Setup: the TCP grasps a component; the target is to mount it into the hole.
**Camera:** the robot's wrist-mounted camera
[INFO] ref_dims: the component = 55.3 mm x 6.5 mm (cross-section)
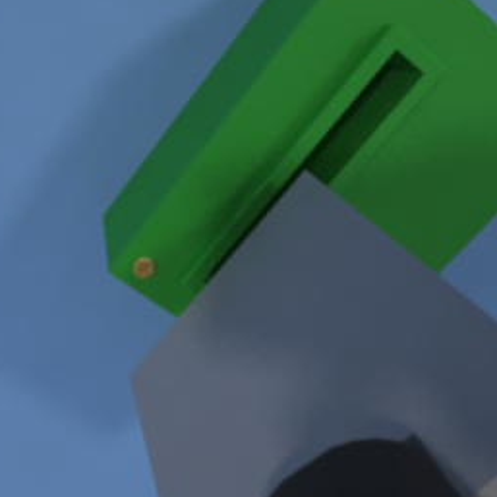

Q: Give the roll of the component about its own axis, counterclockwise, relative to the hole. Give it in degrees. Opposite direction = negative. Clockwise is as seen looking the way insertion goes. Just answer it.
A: -1
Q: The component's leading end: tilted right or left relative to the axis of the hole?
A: Left
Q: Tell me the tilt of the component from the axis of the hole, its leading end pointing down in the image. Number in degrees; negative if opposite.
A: -3
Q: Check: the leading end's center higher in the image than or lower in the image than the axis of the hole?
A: Lower
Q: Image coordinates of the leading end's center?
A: (223, 287)
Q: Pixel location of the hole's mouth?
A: (306, 183)
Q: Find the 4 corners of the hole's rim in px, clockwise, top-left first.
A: (396, 48), (424, 73), (229, 299), (202, 280)
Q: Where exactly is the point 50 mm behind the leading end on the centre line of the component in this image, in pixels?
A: (311, 438)
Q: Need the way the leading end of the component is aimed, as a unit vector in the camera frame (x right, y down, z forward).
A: [-0.09, -0.46, 0.88]
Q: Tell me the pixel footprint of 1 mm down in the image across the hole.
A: 5.0
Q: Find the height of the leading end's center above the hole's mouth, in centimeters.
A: 0.43 cm
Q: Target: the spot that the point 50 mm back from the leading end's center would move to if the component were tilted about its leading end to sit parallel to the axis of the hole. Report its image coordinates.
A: (289, 424)
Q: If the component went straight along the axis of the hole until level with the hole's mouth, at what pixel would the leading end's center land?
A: (219, 279)
